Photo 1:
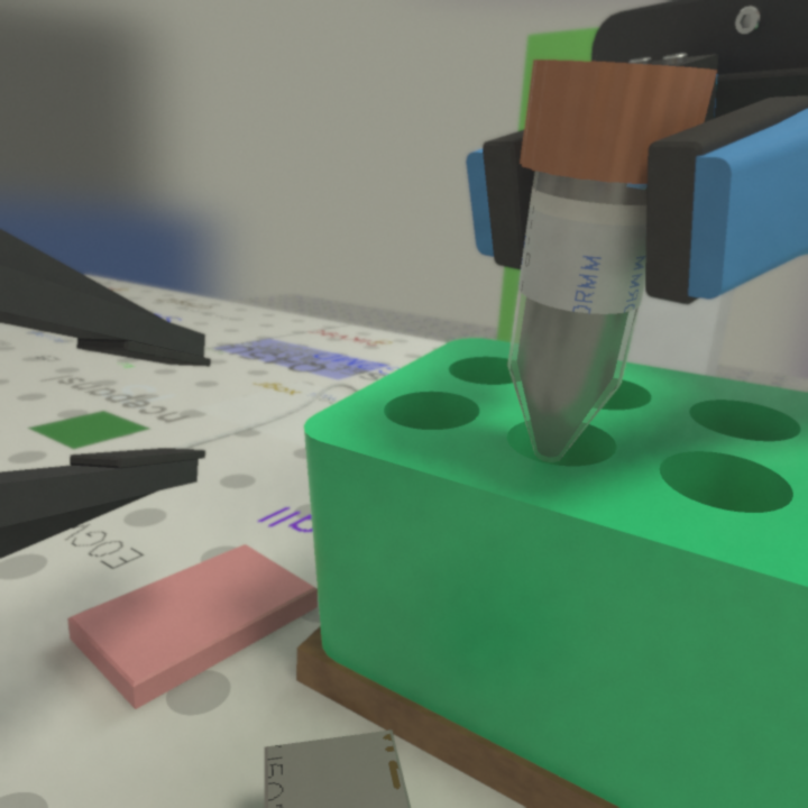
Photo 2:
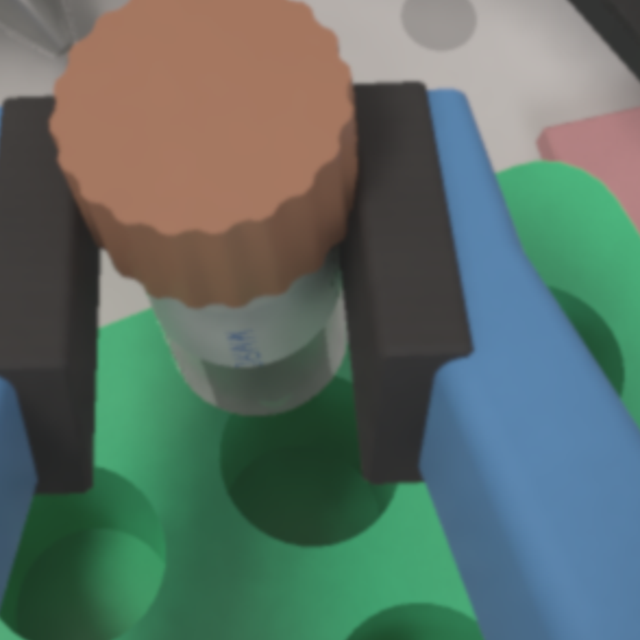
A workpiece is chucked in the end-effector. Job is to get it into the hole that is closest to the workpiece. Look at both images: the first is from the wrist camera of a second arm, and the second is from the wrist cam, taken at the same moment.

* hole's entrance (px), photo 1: (560, 440)
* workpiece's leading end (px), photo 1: (547, 455)
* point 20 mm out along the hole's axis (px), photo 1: (570, 337)
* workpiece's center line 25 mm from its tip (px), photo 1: (573, 320)
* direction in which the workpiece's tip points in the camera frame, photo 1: [-0.06, 0.88, 0.48]
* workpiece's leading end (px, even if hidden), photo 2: (273, 387)
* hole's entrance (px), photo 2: (309, 456)
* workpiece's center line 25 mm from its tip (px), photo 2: (249, 295)
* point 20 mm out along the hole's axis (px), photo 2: (318, 391)
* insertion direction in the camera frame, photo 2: [0.04, 0.48, 0.88]
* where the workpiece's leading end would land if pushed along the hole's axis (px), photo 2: (273, 390)
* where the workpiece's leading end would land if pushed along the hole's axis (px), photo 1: (547, 459)
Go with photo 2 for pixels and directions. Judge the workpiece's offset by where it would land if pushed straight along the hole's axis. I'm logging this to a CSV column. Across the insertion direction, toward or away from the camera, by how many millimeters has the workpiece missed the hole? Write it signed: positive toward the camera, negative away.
-7.2
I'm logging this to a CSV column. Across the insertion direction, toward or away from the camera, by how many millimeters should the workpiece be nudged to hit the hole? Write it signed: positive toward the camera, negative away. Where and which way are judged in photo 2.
7.2
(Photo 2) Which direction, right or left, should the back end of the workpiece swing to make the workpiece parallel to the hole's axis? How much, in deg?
6° right
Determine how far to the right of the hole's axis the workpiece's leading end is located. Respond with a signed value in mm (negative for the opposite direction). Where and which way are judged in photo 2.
-4.7
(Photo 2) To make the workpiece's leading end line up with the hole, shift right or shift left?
right
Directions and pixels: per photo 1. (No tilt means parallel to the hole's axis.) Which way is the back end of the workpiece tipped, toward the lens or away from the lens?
Toward the lens
